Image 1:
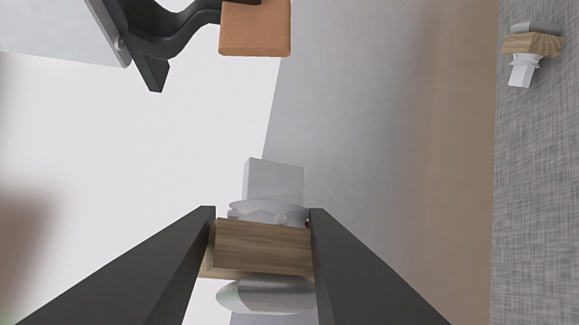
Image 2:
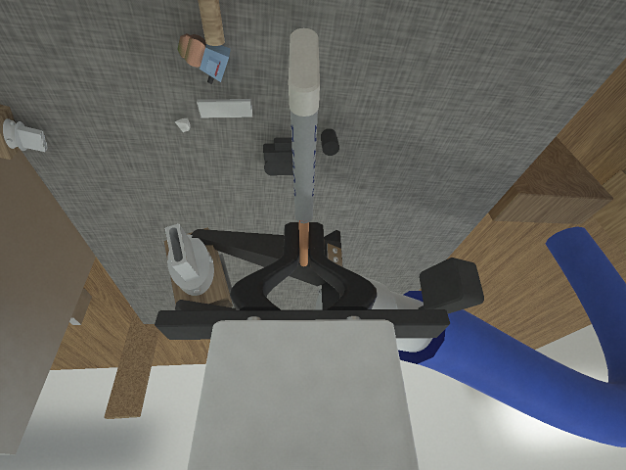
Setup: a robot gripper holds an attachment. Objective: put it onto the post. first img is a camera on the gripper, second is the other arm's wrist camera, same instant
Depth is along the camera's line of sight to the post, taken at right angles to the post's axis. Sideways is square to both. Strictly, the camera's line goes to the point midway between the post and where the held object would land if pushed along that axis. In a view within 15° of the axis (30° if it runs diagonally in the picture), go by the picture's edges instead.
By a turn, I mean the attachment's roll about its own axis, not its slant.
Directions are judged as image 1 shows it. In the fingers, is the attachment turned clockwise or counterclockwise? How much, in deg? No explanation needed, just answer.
Clockwise, 21 deg
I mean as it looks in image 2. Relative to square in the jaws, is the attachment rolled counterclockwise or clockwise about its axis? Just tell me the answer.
Counterclockwise
